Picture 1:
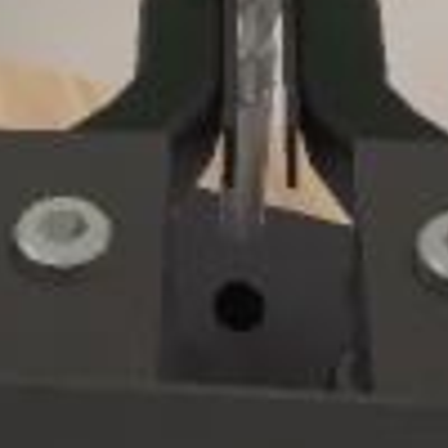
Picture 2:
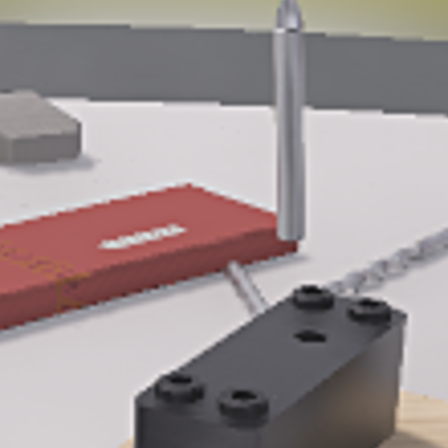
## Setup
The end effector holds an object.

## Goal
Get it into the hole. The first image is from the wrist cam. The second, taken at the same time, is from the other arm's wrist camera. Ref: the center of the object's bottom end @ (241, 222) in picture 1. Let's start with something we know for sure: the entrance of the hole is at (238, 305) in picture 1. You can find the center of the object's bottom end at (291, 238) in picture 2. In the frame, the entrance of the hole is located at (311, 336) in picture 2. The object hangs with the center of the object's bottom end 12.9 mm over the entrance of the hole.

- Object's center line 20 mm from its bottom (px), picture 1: (246, 124)
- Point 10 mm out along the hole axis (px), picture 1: (237, 276)
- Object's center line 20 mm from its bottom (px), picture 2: (289, 85)
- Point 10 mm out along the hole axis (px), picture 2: (316, 264)
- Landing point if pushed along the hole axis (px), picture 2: (285, 331)
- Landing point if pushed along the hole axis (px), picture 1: (243, 264)
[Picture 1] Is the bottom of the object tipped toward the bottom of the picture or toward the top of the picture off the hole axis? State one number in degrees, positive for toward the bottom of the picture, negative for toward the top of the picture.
5
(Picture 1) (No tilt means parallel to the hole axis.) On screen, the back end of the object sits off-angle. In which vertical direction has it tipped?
Up
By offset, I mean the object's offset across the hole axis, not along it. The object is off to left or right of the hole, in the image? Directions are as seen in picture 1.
Right
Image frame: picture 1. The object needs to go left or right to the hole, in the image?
Left
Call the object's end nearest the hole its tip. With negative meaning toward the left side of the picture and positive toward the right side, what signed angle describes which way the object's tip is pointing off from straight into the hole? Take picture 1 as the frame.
-2°
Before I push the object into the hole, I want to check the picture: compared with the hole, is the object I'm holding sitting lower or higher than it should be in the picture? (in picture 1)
higher
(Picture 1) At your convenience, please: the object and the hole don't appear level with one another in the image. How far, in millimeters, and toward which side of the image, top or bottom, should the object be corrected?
Toward the bottom, 3.5 mm
